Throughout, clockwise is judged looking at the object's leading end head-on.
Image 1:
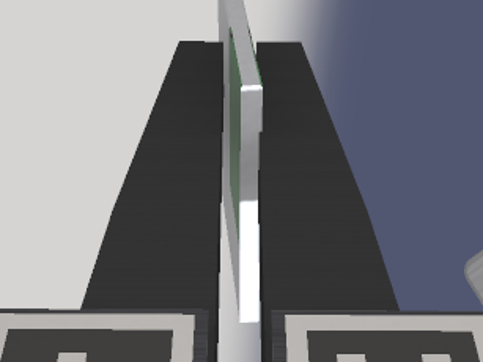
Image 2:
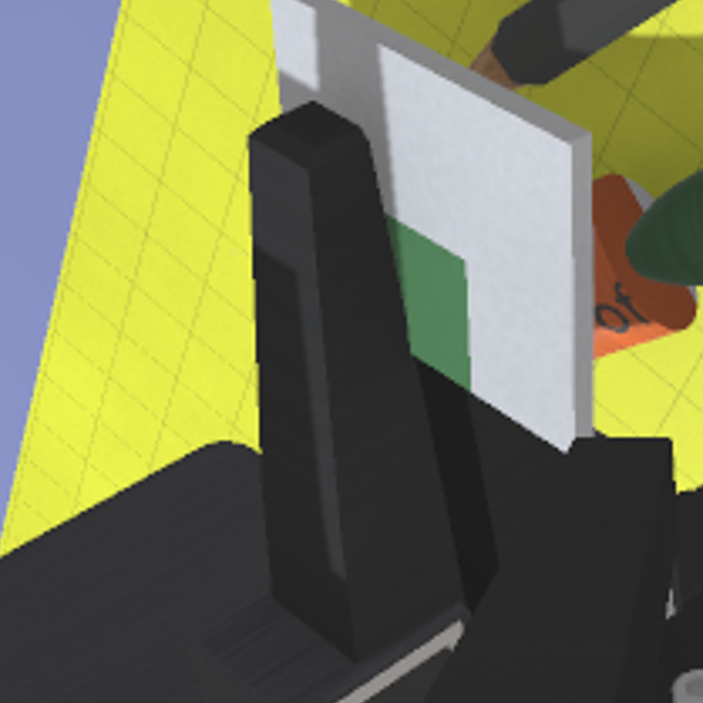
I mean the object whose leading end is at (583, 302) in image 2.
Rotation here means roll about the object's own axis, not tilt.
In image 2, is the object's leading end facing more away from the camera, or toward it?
toward

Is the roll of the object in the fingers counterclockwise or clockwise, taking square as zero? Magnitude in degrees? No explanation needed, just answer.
clockwise, 6°

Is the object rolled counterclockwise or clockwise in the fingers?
clockwise

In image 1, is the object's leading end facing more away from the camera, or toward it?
away
